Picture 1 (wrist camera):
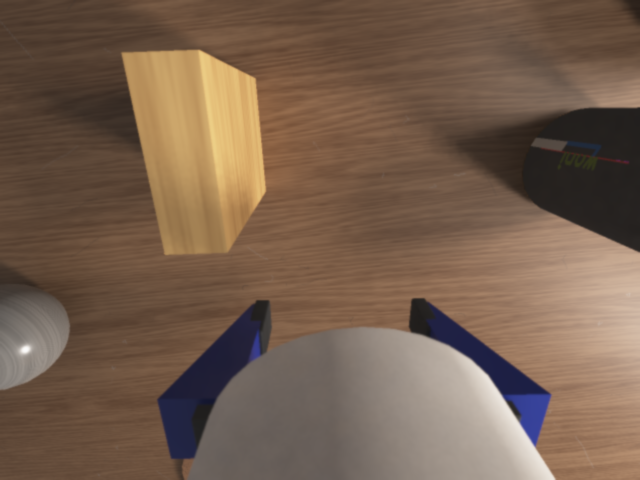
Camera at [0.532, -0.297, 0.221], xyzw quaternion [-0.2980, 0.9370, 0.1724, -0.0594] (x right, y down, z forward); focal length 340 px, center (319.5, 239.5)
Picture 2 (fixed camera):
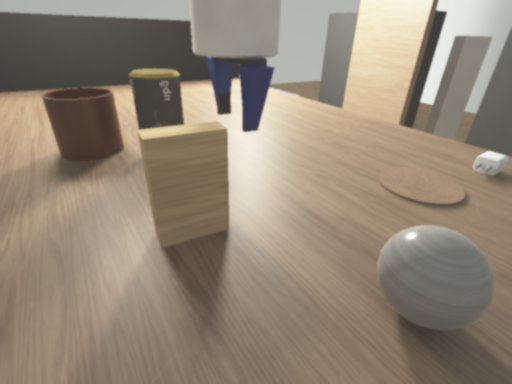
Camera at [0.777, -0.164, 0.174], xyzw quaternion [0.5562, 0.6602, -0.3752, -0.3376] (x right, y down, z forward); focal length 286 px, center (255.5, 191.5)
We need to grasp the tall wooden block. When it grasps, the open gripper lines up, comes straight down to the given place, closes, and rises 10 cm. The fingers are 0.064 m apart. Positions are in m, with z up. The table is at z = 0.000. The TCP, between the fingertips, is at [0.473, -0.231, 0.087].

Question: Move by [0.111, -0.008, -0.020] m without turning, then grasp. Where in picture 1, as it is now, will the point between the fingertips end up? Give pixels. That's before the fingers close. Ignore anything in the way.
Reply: [146, 151]

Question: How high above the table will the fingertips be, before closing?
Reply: 0.066 m

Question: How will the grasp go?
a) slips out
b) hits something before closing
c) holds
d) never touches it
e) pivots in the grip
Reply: b

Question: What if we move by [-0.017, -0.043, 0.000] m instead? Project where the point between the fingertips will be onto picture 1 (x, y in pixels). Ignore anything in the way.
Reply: [430, 263]

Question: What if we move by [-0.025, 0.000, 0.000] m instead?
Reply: [383, 339]
